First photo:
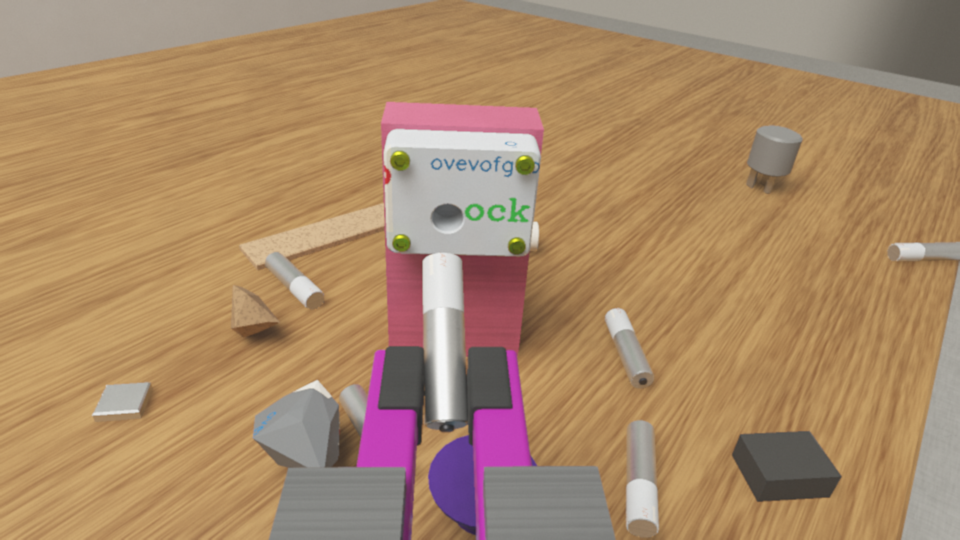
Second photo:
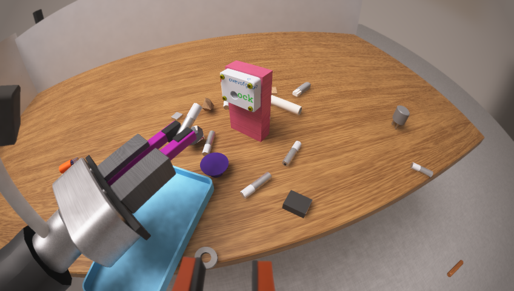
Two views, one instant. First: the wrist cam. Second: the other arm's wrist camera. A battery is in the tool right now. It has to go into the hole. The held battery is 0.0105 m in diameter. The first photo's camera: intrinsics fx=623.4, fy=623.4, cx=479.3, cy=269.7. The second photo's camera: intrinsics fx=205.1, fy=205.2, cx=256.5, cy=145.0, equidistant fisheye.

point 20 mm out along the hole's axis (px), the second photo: (223, 102)
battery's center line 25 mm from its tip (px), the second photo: (186, 125)
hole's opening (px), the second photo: (234, 95)
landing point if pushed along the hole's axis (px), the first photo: (444, 172)
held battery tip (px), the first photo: (442, 261)
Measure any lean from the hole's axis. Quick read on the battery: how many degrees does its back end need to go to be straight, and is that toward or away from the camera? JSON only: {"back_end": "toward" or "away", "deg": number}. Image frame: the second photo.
{"back_end": "toward", "deg": 19}
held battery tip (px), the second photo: (198, 105)
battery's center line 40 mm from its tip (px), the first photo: (446, 409)
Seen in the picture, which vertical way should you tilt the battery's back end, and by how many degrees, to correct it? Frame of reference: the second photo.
Up, 24°
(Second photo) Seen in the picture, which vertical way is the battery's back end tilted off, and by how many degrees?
Down, 24°
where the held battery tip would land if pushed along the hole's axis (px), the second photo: (232, 82)
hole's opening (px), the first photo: (447, 218)
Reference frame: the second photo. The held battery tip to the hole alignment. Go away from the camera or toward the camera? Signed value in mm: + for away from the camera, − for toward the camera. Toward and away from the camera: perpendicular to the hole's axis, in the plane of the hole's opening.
10.9
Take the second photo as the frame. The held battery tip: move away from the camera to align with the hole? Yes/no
yes
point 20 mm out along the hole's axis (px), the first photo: (447, 247)
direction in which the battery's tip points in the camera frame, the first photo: [-0.05, -0.89, 0.45]
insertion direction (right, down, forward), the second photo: [0.56, -0.60, 0.57]
